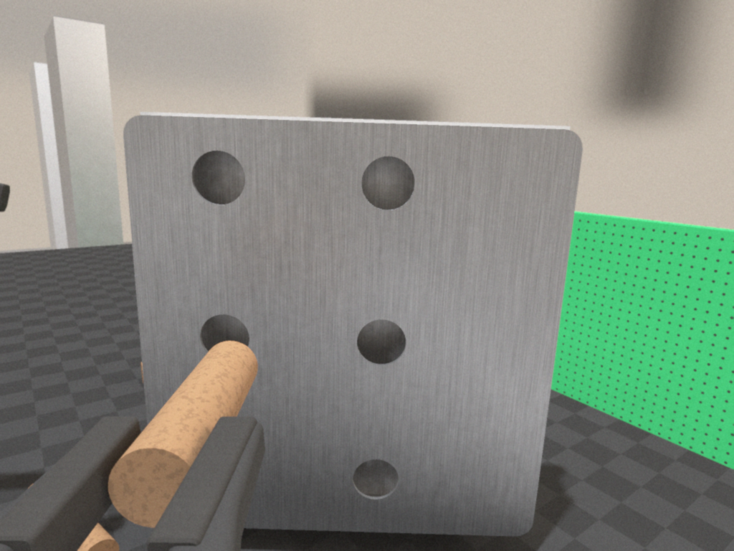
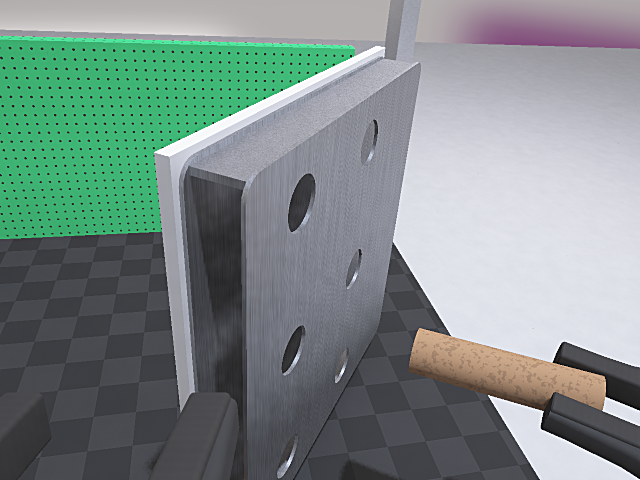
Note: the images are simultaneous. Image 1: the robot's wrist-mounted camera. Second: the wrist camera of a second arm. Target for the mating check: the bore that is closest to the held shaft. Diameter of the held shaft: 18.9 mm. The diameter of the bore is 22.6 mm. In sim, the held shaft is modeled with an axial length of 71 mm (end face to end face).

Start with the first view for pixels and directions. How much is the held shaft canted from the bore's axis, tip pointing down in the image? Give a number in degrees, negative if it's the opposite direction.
+3
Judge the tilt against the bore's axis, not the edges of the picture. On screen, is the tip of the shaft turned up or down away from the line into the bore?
down
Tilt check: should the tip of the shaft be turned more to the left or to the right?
right
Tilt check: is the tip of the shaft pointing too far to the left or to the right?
left
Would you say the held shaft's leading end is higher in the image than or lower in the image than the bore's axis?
Higher
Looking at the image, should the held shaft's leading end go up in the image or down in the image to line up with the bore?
Down
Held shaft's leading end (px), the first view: (231, 366)
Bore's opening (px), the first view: (224, 337)
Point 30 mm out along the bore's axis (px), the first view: (202, 365)
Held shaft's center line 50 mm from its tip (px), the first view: (185, 438)
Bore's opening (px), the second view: (293, 350)
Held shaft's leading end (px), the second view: (414, 350)
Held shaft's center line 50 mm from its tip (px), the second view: (540, 384)
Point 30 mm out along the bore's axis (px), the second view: (358, 374)
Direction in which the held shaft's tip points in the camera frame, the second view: [-0.93, -0.20, 0.32]
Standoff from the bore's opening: 48 mm
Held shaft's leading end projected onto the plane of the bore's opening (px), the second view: (311, 314)
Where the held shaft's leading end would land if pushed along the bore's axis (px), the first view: (260, 321)
